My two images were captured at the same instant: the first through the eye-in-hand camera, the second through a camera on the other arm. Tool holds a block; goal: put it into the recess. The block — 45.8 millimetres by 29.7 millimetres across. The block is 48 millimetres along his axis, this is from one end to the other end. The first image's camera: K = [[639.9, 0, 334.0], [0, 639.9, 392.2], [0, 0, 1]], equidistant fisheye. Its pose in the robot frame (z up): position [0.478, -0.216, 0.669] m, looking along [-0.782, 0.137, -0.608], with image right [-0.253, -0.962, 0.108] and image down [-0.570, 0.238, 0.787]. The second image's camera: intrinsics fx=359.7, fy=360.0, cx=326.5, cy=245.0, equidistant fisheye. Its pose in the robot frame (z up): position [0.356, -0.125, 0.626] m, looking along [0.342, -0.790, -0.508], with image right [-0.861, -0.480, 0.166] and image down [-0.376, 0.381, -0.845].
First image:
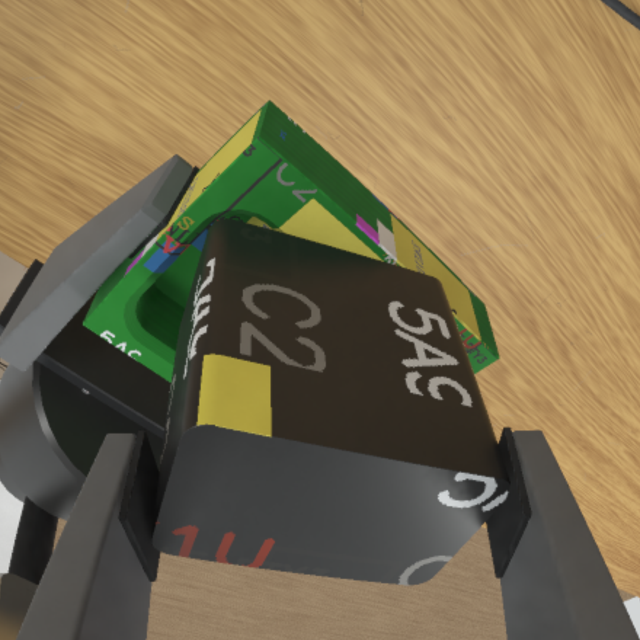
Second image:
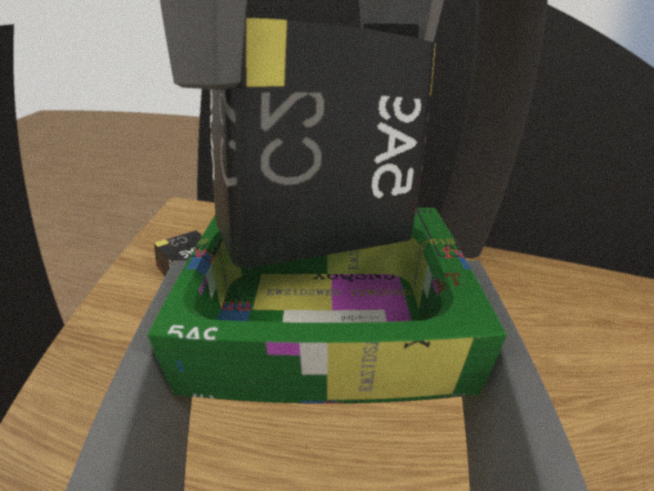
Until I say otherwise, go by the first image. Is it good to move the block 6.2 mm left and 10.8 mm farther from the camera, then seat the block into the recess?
Not yet. Swing the block's tail end 5 deg left, pivoting on its leading end. Turn it 25 deg clockwise, as seen from its tail end. Then make that move, and push it straight in.

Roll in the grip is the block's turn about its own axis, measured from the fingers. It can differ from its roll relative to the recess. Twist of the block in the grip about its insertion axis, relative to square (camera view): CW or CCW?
CW

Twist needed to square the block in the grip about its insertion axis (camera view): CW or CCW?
CCW

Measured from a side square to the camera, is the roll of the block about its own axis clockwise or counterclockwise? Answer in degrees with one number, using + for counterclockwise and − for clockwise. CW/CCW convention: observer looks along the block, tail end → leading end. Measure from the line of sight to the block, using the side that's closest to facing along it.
-24
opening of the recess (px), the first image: (275, 342)
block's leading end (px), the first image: (309, 310)
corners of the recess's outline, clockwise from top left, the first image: (234, 204), (427, 365), (305, 444), (120, 321)
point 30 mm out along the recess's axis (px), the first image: (263, 456)
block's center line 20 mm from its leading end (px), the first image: (315, 382)
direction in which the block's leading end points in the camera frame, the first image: [-0.08, -0.70, 0.71]
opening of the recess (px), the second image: (318, 261)
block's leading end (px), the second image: (311, 227)
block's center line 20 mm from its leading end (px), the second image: (314, 151)
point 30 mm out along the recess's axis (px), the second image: (316, 132)
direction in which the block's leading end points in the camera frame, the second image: [-0.05, 0.89, 0.45]
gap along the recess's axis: 2.3 mm
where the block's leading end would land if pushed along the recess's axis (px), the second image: (311, 235)
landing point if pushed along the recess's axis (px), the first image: (309, 303)

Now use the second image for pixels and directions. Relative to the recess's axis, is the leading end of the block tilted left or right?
left

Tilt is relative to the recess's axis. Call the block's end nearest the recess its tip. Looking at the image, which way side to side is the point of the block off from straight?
Left
